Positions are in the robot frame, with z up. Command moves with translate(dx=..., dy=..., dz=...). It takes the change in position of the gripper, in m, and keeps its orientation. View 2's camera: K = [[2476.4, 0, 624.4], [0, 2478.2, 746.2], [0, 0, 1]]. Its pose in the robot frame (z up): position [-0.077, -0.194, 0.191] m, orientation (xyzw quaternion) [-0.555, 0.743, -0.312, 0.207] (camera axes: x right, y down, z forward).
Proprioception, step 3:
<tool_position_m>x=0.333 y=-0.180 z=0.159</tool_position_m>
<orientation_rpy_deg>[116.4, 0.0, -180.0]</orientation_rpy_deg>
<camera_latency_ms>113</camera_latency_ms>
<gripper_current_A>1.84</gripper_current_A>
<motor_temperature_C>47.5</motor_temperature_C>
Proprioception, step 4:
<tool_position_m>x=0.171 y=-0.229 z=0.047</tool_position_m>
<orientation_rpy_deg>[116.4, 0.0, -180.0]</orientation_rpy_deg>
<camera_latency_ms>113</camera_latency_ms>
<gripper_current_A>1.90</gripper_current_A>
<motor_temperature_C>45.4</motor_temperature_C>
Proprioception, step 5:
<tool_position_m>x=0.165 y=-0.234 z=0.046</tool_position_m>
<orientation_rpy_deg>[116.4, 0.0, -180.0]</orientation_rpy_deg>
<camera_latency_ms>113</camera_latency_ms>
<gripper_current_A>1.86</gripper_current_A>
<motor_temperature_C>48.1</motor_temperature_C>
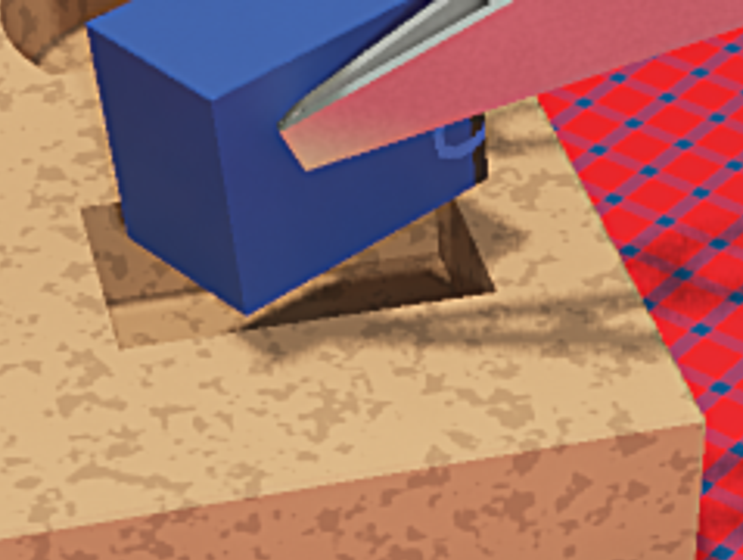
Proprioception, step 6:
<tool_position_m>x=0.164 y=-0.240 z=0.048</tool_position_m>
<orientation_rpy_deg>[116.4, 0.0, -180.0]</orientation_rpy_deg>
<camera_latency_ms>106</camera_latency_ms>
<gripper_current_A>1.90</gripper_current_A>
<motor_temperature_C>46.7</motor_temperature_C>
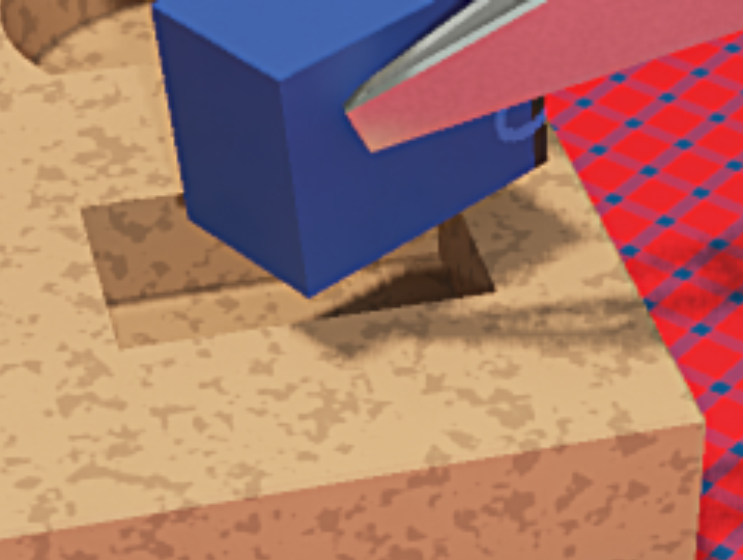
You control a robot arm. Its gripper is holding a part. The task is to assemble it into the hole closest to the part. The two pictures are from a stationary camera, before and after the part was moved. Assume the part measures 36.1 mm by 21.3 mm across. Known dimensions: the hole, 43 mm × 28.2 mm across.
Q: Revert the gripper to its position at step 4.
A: translate(dx=0.007, dy=0.011, dz=-0.001)
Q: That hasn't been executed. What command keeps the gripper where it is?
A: translate(dx=0.000, dy=0.000, dz=0.000)
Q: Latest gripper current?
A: 1.90 A
